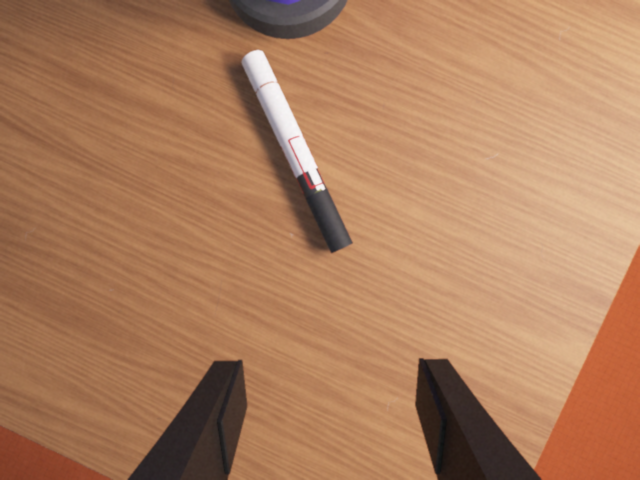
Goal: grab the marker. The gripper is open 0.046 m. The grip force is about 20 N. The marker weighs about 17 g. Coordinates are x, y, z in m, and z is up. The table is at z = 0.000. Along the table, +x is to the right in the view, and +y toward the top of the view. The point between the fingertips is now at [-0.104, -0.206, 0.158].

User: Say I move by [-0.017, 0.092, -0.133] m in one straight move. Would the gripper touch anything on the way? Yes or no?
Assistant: No

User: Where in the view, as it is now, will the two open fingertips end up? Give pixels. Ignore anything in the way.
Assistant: [265, 154] and [339, 153]

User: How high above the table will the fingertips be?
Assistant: 0.024 m
